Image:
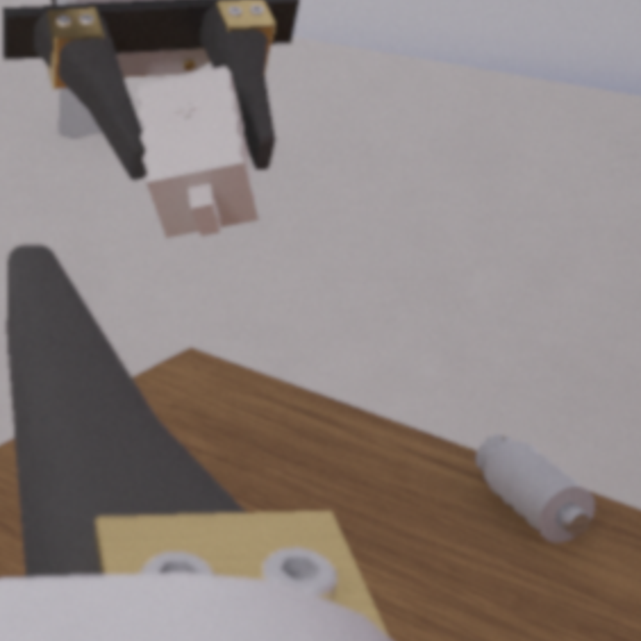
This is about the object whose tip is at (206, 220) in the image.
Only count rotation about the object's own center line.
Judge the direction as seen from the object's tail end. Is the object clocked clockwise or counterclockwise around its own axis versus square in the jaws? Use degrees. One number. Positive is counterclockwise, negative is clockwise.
-19.8

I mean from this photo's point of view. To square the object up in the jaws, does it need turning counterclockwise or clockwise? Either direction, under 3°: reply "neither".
clockwise
